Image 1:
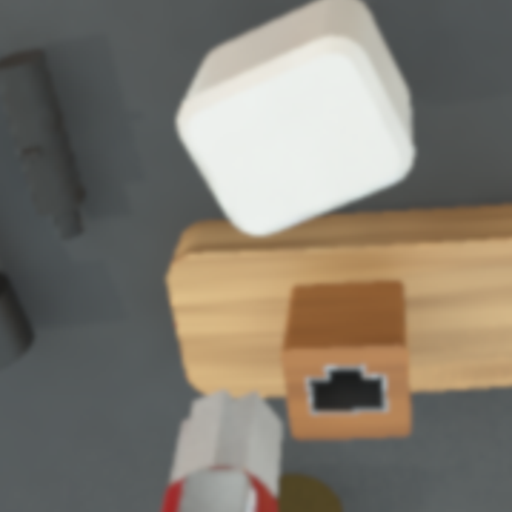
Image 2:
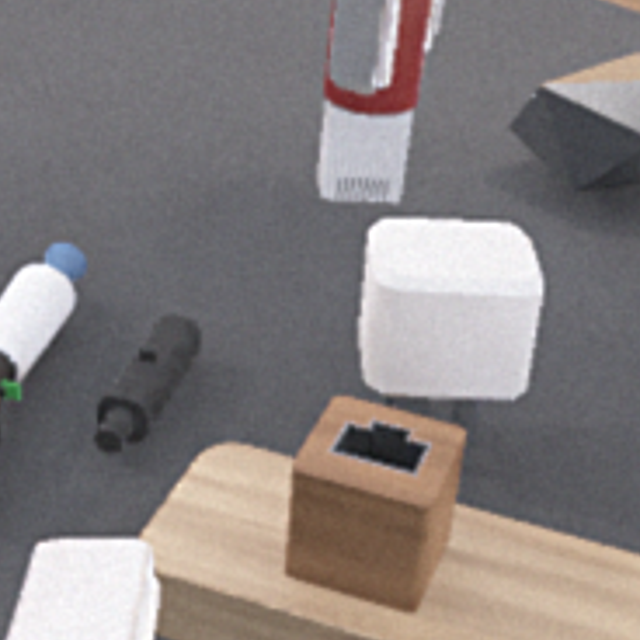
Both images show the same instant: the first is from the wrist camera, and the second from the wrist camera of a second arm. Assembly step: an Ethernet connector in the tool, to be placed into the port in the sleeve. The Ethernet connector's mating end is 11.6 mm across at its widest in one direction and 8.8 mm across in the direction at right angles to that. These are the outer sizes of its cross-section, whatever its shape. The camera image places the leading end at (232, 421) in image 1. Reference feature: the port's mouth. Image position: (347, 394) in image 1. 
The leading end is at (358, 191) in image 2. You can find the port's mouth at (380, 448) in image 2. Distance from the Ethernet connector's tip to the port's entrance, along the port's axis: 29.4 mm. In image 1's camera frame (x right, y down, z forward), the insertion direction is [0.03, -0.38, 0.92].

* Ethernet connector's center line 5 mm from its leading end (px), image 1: (228, 446)
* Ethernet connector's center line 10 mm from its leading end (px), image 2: (365, 130)
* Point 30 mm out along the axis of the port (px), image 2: (400, 268)
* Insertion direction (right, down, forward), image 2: [-0.07, 0.87, 0.49]
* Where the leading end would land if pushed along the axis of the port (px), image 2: (342, 356)
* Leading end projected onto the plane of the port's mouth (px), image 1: (257, 299)

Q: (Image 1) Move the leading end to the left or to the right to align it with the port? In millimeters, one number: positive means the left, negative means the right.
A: -16.5

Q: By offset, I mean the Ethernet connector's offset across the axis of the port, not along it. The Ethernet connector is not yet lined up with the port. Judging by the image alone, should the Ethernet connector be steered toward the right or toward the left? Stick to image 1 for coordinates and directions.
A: Toward the right

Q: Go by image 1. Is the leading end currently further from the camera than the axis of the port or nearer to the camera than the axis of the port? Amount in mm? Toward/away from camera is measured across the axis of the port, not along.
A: Nearer, 17.3 mm

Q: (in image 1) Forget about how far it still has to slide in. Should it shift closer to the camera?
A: No

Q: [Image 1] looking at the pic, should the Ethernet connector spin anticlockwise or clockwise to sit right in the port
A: clockwise

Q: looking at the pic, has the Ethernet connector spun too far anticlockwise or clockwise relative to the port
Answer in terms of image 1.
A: anticlockwise
